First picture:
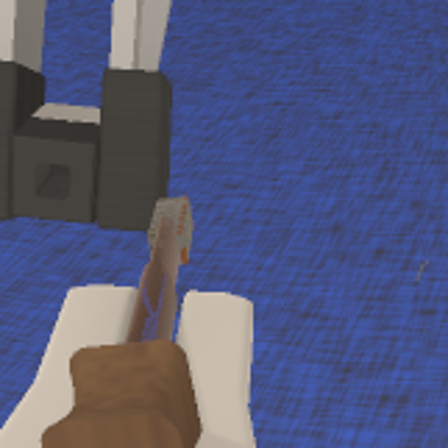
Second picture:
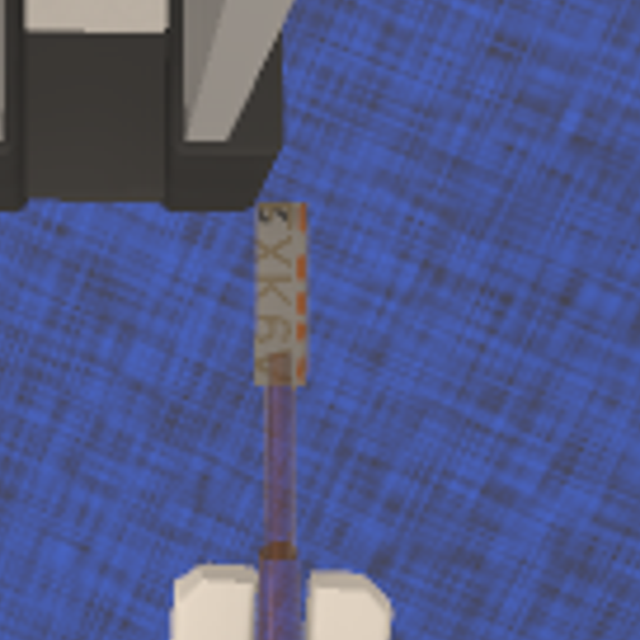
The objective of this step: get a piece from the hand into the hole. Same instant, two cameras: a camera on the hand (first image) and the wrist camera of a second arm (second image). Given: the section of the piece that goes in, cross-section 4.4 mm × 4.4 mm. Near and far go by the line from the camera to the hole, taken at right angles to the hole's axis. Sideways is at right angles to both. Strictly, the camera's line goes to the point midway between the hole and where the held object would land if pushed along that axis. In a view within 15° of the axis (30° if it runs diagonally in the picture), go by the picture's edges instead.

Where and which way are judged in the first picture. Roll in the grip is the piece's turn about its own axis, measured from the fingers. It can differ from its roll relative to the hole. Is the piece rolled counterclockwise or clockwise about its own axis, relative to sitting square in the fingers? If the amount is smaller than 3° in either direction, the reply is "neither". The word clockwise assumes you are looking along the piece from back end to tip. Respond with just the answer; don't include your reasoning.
counterclockwise
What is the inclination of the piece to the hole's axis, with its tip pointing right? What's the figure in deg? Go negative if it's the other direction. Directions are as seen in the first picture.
0
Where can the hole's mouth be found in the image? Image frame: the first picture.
(52, 181)
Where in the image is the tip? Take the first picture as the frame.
(175, 212)
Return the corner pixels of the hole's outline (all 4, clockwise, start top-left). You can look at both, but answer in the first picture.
(35, 162), (71, 165), (69, 200), (33, 196)
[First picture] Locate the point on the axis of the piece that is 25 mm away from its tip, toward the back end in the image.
(162, 273)
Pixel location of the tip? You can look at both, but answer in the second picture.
(283, 202)
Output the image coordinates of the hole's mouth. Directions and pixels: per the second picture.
(93, 200)
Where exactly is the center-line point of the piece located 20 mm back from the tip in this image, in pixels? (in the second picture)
(280, 424)
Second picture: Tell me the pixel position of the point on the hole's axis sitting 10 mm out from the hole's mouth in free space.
(92, 313)
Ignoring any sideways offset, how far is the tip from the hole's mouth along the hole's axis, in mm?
0.2 mm
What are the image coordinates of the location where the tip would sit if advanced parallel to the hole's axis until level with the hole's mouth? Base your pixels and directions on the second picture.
(283, 201)
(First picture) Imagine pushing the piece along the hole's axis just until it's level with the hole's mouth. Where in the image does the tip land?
(175, 212)
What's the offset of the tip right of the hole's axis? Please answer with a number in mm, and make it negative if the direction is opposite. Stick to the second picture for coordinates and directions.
+16.9
